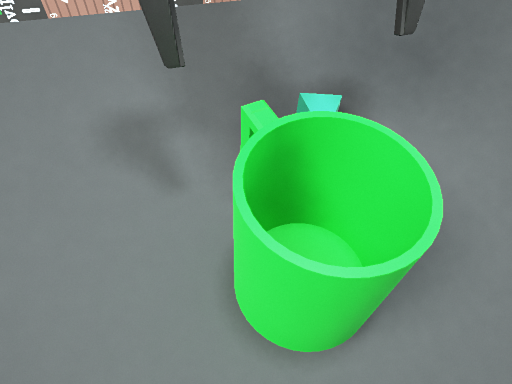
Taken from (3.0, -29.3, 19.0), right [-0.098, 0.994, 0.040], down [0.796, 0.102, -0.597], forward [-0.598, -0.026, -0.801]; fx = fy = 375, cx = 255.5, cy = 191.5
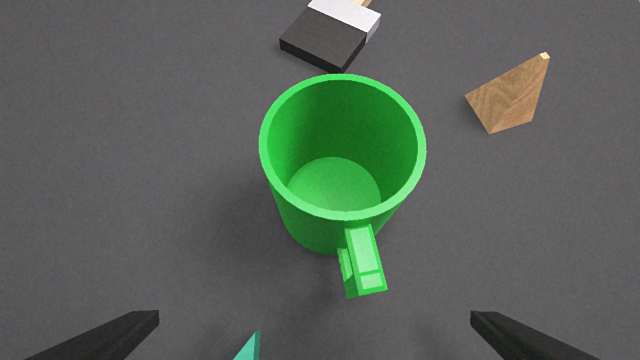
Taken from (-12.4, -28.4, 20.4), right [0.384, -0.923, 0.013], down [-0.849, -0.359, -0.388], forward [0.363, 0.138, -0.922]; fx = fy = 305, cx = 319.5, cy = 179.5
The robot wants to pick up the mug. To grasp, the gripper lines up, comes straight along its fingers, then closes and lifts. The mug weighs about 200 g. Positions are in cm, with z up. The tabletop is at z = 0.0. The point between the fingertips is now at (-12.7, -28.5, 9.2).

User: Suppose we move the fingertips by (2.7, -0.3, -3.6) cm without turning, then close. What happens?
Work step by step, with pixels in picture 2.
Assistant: Open fingertips: (233, 260) and (452, 261)
Their height above the table: 5.6 cm
Way in: clear.
The fingers overlap it by 2.1 cm from their tips.
Width at the pads: 1.2 cm
Once gripped, the pads press on it head-on.
Weight: about 200 g
Center of mass: (337, 191)
The pads can hold that.
Answer: It's held firmly, and lifts cleanly.

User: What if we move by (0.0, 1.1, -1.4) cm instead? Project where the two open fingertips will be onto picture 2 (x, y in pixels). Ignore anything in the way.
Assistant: (151, 303) and (423, 303)
